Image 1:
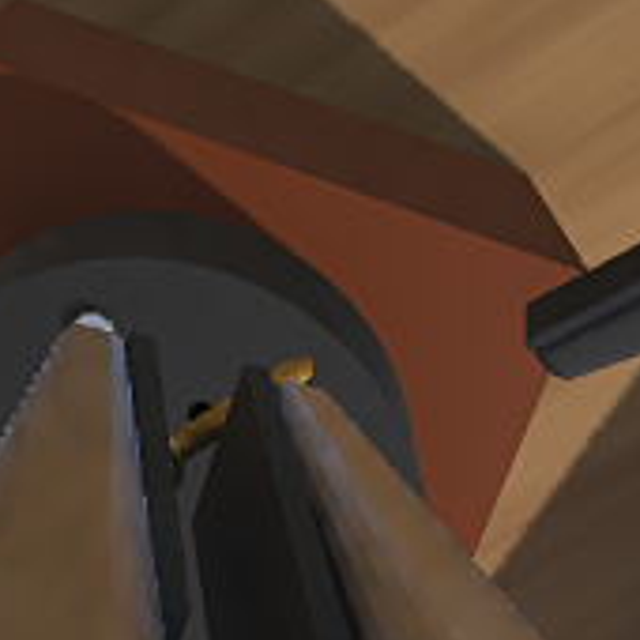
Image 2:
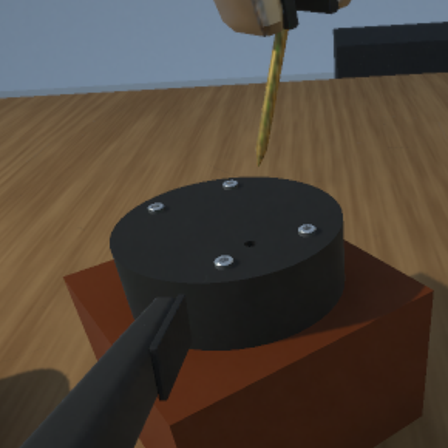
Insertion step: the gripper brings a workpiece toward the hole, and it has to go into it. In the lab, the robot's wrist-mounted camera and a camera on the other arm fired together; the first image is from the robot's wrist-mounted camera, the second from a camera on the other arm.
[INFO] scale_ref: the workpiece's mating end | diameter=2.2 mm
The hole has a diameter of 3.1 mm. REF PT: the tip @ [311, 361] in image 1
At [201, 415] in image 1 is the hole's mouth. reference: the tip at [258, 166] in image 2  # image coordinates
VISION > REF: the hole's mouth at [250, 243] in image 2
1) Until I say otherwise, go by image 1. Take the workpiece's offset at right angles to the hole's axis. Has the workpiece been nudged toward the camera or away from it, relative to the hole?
Toward it
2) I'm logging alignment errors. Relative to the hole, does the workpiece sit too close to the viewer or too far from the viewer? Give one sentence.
It sits too close to the viewer.
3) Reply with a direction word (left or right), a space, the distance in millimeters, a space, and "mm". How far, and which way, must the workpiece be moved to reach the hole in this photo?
left 10.1 mm
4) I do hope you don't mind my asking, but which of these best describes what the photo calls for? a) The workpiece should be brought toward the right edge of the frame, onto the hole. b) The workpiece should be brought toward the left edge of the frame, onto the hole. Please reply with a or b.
b
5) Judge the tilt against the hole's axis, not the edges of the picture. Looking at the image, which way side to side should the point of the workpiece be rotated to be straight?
Left
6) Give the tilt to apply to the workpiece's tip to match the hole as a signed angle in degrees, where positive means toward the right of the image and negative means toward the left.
-19°
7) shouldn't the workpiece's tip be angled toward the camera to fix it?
yes
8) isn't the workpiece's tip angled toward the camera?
no
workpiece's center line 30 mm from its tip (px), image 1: [182, 445]
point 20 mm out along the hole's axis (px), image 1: [190, 495]
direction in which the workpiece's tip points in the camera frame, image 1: [0.44, -0.04, 0.90]
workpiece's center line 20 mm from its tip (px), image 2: [278, 50]
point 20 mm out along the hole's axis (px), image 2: [238, 164]
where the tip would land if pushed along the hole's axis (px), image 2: [273, 281]
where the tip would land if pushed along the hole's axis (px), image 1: [307, 275]
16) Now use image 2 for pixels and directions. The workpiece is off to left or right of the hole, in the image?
Right
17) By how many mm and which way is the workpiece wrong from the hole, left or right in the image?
4.0 mm right
